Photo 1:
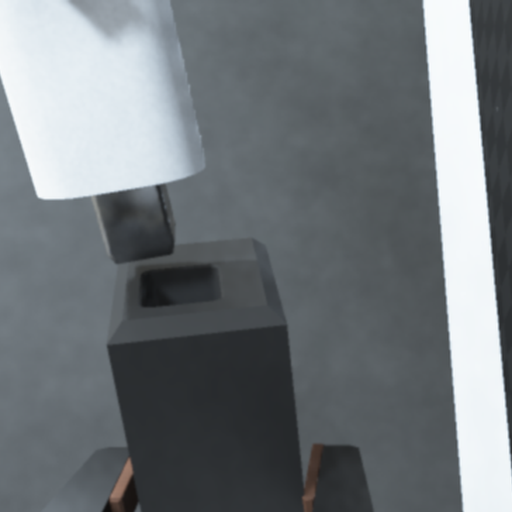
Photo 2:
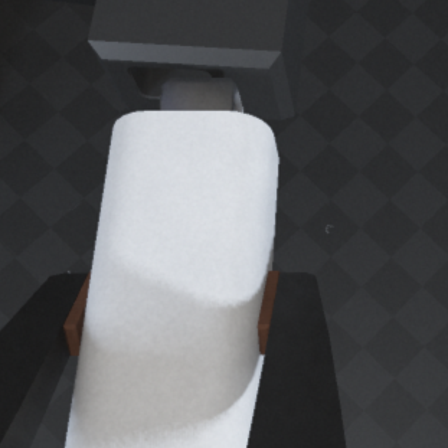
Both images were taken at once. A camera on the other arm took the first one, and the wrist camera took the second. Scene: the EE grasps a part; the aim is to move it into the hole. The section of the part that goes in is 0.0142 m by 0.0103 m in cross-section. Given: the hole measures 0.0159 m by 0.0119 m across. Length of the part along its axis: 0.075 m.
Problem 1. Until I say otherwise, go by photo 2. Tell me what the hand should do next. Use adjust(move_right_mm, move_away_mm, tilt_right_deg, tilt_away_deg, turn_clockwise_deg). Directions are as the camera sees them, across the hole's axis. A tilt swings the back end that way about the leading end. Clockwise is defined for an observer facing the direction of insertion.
adjust(-5.8, 6.8, -3, 6, 0)

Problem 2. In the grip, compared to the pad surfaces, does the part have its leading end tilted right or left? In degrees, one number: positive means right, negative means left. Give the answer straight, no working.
0.0
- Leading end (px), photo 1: (145, 249)
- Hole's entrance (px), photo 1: (181, 284)
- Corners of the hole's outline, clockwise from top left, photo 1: (143, 271), (217, 263), (222, 299), (140, 307)
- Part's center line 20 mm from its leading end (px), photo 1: (112, 121)
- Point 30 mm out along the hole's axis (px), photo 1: (149, 85)
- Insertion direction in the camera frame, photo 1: [0.01, 0.88, 0.48]
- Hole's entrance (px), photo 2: (174, 84)
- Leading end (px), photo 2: (204, 91)
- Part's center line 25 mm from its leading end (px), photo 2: (192, 206)
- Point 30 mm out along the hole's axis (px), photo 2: (150, 224)
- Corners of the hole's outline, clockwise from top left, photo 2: (127, 67), (208, 71), (219, 101), (142, 97)
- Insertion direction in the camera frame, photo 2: [0.07, -0.93, 0.37]
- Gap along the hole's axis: 3.8 mm
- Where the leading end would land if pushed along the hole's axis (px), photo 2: (206, 74)
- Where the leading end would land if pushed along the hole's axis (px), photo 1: (149, 271)
